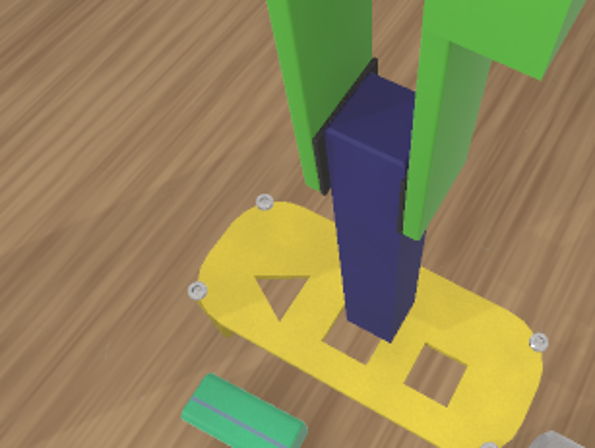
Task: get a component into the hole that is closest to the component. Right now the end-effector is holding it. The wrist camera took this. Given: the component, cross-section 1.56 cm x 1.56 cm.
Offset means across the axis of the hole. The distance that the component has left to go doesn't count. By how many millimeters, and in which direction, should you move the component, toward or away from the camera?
2.5 mm toward the camera
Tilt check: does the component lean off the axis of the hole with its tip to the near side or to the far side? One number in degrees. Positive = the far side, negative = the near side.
-2
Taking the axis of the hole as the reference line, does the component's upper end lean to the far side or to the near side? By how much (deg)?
Far side, 2°
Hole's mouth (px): [356, 331]
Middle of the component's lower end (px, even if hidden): [381, 311]
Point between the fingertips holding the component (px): [386, 174]
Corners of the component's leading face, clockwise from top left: [372, 283], [411, 303], [390, 341], [349, 320]
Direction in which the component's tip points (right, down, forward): [-0.04, 0.45, 0.89]
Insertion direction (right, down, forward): [-0.04, 0.43, 0.90]
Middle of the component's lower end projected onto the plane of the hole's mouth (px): [380, 323]
